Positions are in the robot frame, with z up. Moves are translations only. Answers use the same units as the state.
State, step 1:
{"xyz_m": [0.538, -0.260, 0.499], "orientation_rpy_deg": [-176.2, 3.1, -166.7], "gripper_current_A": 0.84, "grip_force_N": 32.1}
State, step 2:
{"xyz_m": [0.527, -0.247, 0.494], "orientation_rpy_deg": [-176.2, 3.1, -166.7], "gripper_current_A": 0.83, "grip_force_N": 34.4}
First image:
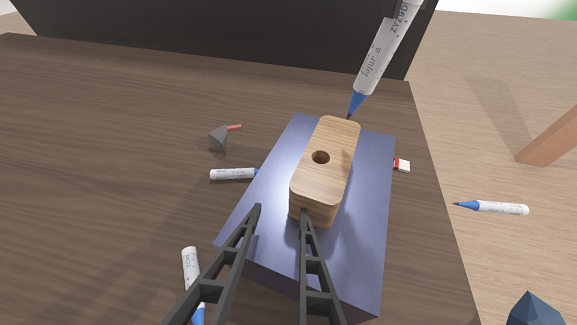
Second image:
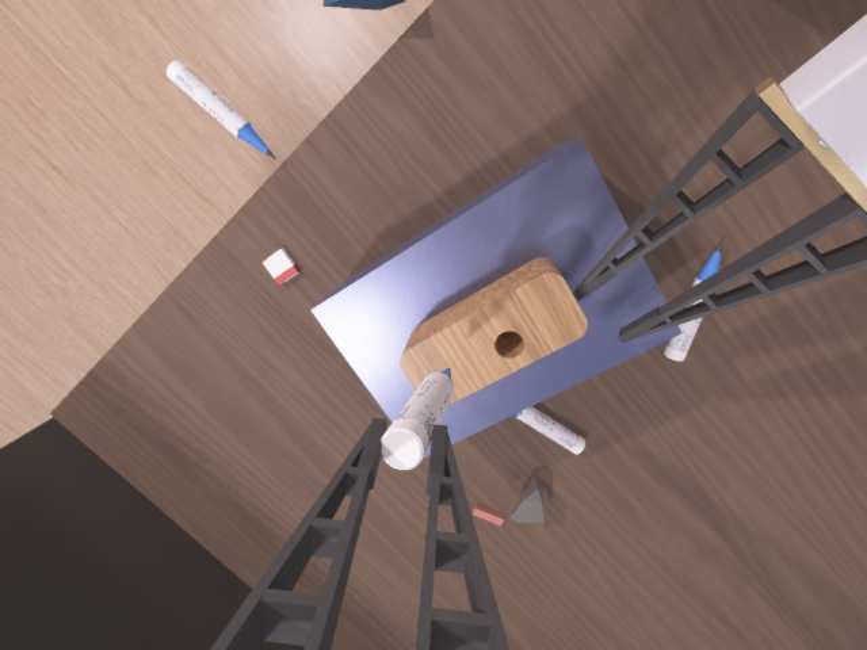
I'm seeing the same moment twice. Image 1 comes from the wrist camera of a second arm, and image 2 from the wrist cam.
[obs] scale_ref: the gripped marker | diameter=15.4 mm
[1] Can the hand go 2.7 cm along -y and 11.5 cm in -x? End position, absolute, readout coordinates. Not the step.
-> [0.412, -0.274, 0.494]
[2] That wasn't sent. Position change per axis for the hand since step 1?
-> [-0.011, 0.013, -0.005]
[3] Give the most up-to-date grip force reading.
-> 34.4 N
